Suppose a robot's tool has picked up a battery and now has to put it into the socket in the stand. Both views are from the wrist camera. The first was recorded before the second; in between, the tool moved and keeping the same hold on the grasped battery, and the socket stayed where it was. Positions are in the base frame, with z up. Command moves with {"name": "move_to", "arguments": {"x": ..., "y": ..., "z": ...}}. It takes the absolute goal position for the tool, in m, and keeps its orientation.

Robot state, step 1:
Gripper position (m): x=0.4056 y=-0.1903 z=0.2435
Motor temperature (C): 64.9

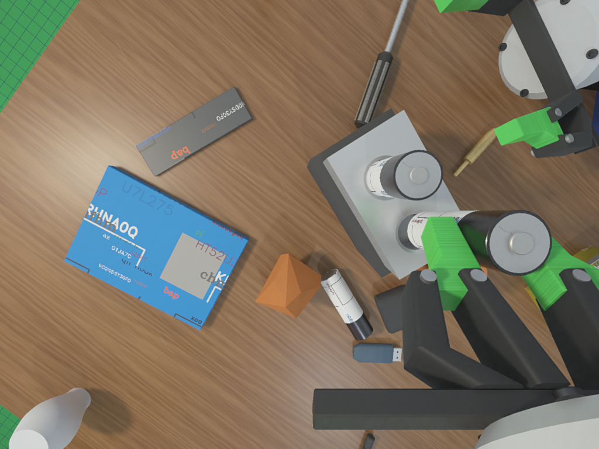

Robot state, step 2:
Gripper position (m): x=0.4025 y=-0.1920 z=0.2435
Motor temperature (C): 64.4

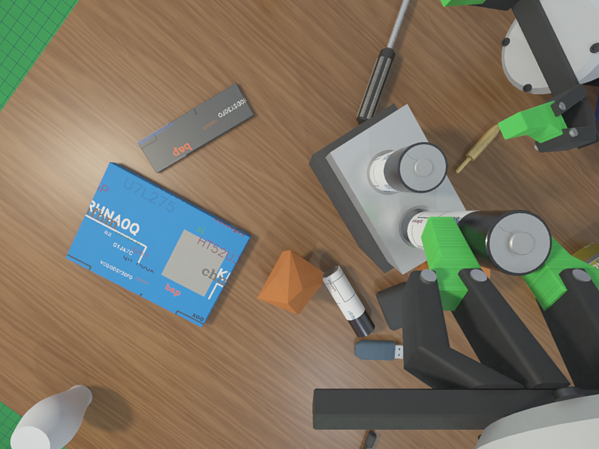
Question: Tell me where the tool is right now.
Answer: x=0.4025 y=-0.1920 z=0.2435

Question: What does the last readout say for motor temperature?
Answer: 64.4 C
